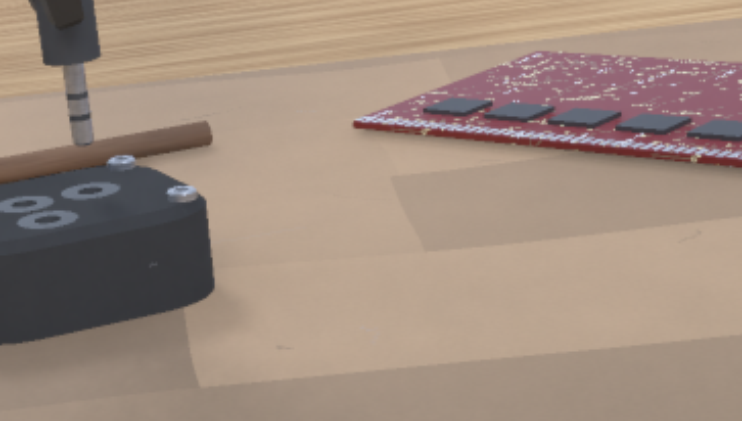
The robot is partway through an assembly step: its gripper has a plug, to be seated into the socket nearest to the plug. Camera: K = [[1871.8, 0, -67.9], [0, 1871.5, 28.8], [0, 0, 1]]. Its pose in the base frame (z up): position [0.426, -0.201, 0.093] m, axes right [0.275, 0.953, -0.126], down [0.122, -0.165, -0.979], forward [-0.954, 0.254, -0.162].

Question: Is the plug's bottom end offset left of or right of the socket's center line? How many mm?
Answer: Left, 0.1 mm
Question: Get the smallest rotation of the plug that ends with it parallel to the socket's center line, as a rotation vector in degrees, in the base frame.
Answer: [-1, 0, 0]
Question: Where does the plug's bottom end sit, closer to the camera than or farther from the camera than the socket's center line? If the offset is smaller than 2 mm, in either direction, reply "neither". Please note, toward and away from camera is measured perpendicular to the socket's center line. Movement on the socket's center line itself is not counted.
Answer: neither
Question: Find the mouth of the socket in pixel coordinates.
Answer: (90,191)
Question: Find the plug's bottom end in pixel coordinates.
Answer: (84,144)
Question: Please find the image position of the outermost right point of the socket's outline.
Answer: (103,189)
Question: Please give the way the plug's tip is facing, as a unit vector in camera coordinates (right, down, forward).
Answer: [0.15, 0.98, 0.16]
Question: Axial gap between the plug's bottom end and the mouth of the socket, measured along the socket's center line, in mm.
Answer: 7.9 mm
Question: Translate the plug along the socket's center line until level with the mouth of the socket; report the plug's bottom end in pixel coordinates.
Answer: (89,192)
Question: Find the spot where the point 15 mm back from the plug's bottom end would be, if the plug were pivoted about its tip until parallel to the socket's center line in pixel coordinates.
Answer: (73,52)
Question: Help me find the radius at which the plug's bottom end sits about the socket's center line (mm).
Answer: 0.5 mm
